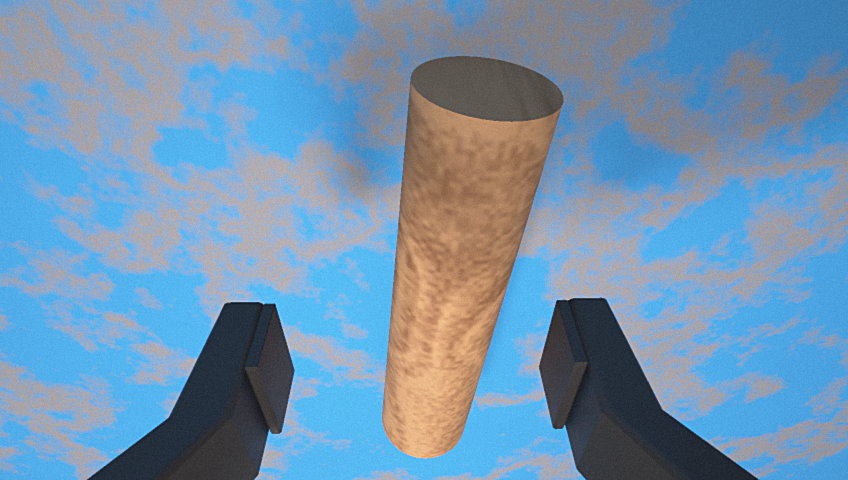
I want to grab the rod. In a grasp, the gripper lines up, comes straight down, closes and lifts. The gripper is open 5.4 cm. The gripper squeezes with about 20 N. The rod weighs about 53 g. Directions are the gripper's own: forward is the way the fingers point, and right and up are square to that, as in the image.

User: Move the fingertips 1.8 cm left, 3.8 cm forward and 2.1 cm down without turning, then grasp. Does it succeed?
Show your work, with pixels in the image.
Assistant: Open fingertips: [264, 279] and [448, 277]
Their height above the table: 0.5 cm
Way in: a finger hits the rod at [456, 318].
Answer: No
